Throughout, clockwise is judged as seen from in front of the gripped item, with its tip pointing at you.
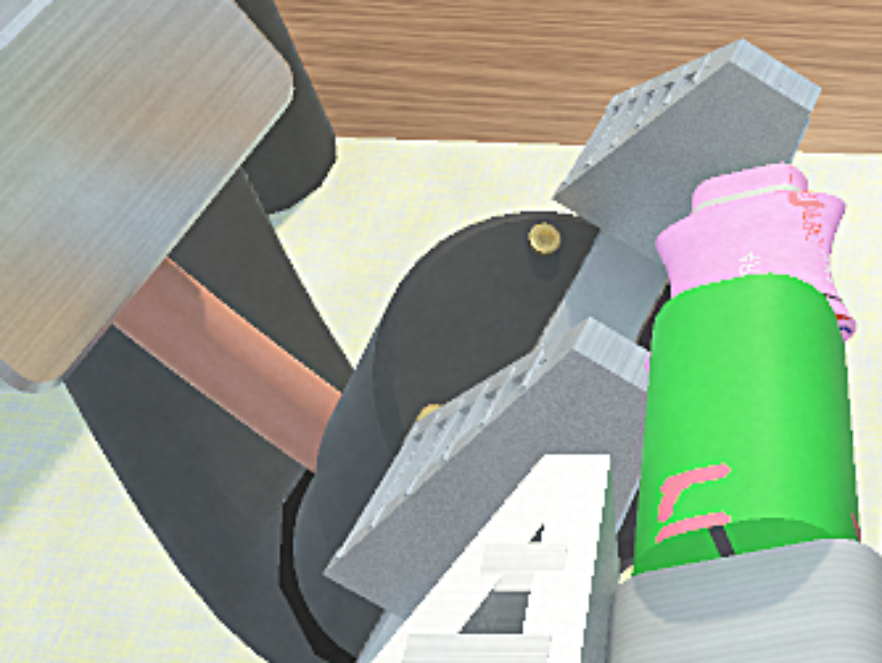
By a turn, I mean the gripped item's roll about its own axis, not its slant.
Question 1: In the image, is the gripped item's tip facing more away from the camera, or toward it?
away
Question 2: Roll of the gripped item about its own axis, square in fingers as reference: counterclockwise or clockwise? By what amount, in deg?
16 degrees clockwise
